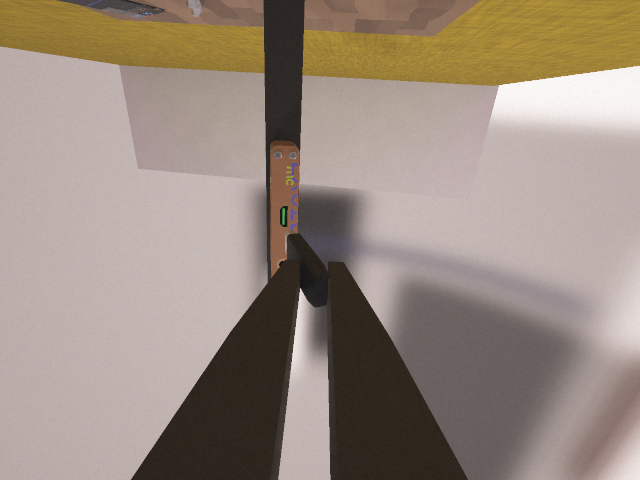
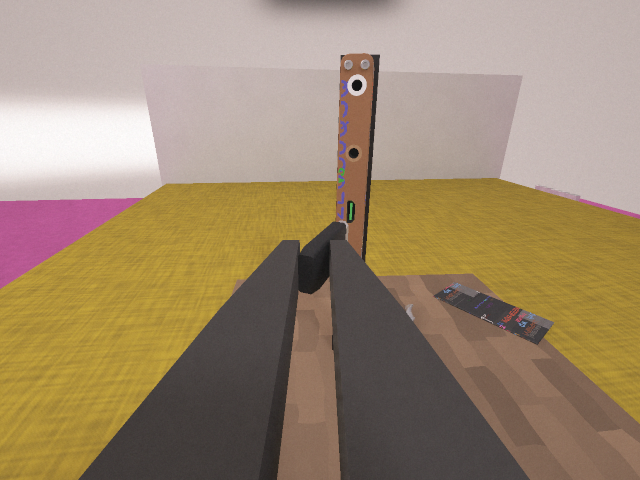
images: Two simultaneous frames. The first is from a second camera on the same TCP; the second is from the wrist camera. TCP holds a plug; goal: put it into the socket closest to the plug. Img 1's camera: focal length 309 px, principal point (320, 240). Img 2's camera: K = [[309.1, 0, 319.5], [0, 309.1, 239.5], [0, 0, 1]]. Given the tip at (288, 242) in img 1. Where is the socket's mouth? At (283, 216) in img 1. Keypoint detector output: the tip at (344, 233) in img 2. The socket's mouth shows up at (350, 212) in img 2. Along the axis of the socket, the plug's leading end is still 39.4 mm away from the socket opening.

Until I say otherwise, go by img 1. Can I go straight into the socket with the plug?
Not yet. Swing the plug's rear end 11 degrees left and 3 degrees towards the camera, pivoting on its tip. Then push it straight in.
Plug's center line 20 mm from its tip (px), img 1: (300, 259)
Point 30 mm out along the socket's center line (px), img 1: (287, 235)
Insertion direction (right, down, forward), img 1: [-0.17, -0.41, 0.89]
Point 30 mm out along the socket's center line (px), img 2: (346, 227)
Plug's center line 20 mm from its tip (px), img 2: (330, 247)
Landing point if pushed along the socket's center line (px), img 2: (350, 211)
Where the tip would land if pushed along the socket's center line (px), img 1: (284, 216)
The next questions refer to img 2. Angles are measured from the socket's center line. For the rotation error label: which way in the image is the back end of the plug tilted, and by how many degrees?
Left, 11°
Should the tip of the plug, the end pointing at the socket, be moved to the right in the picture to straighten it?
No
